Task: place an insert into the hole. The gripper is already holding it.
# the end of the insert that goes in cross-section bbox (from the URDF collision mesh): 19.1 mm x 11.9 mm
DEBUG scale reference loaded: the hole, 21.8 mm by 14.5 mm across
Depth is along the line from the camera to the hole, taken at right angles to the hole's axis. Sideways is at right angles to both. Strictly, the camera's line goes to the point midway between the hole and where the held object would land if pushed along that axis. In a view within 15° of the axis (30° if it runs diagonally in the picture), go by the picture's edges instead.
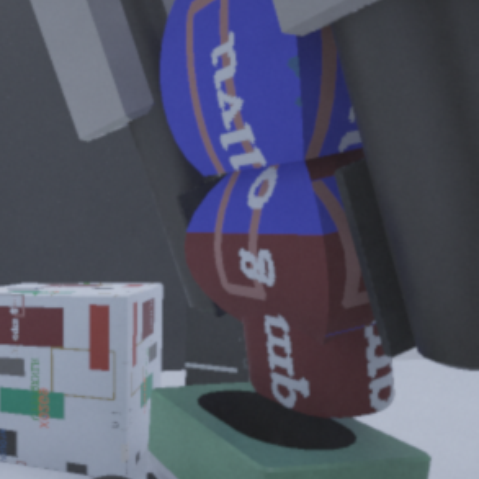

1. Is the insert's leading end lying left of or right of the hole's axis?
Right
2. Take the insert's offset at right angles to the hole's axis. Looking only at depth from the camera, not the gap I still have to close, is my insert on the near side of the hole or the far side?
It's on the far side.
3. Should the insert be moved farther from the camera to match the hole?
No
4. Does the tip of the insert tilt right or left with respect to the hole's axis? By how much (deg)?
Right, 10°
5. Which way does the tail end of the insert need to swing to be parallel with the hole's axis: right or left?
Right
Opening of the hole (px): [269, 416]
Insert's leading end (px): [316, 392]
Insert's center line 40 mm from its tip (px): [286, 84]
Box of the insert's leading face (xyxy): [253, 372, 390, 417]
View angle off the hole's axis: 71°
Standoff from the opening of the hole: 0.29 cm
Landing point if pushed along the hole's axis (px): [314, 413]
